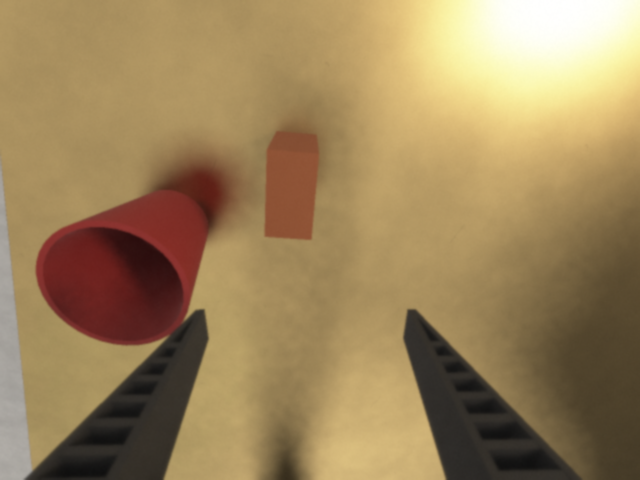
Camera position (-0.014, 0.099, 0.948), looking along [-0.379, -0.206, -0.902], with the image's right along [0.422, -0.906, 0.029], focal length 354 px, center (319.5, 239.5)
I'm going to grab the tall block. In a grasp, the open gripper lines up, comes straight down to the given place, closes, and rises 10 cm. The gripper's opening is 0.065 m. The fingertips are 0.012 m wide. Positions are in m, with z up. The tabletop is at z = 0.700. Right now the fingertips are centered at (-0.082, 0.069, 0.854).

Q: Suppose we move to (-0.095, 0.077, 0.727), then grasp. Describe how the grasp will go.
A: It's held firmly, and lifts cleanly.

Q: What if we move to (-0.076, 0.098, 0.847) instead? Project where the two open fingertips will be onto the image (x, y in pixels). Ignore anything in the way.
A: (129, 265) and (332, 265)

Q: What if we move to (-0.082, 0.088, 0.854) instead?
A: (148, 304) and (354, 304)
